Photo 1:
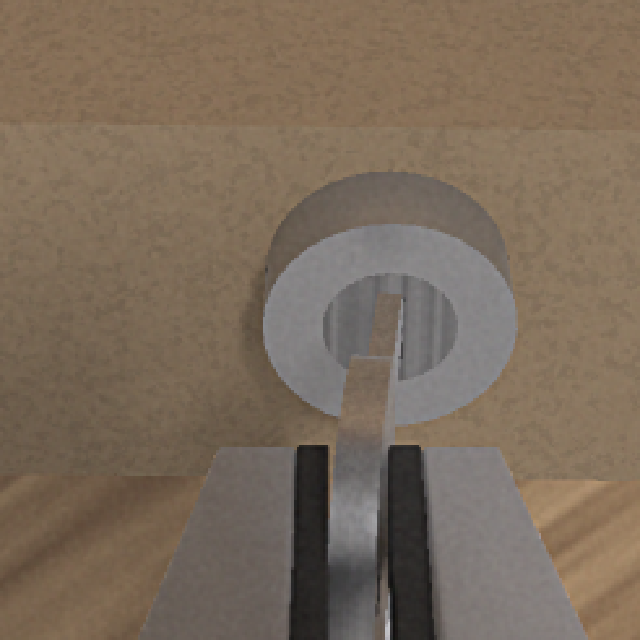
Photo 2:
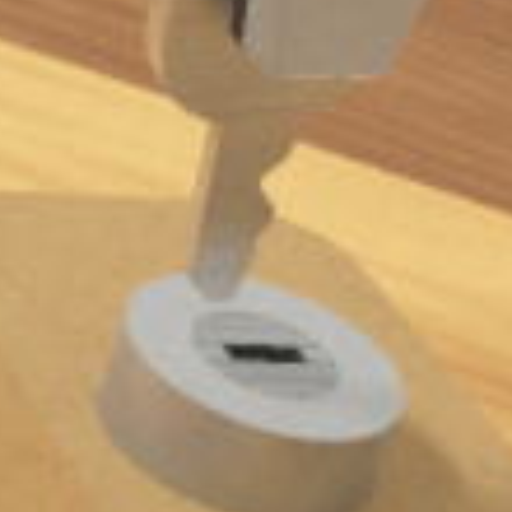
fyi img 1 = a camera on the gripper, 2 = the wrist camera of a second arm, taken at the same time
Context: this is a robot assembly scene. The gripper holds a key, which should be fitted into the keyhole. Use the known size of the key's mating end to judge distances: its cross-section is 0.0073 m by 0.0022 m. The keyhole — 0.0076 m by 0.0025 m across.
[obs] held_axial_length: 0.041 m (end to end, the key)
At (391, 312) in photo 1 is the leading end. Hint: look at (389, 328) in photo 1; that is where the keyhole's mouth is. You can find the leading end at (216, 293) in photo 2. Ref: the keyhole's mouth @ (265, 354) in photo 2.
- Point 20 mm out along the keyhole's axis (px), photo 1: (397, 490)
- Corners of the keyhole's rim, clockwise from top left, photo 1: (377, 296), (404, 297), (401, 358), (375, 358)
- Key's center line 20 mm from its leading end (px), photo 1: (374, 443)
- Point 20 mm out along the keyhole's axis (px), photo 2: (337, 147)
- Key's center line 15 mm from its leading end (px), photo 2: (249, 148)
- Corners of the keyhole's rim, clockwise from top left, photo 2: (220, 344), (296, 346), (309, 363), (232, 361)
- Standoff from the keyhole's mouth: 0.006 m
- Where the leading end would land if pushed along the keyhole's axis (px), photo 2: (196, 353)
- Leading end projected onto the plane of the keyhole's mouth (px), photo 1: (389, 271)
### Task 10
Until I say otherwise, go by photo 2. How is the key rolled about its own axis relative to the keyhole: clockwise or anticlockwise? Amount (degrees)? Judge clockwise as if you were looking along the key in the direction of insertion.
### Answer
0.9° anticlockwise
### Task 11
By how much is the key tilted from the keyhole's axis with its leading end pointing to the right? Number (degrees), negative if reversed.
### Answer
5.1
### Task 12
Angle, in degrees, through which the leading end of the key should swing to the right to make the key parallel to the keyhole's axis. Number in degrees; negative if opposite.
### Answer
-5.1
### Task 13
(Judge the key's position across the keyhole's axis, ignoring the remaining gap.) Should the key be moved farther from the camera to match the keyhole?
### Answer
Yes
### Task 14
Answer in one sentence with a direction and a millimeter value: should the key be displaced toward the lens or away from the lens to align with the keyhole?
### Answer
It should be displaced 4 mm away from the lens.
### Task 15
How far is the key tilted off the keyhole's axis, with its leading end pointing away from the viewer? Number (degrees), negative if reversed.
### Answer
11.1
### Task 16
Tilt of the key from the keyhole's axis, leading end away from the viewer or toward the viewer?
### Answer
Away
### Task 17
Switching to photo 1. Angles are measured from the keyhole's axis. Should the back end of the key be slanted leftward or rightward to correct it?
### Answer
It should be slanted rightward.
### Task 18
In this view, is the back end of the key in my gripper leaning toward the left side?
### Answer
Yes
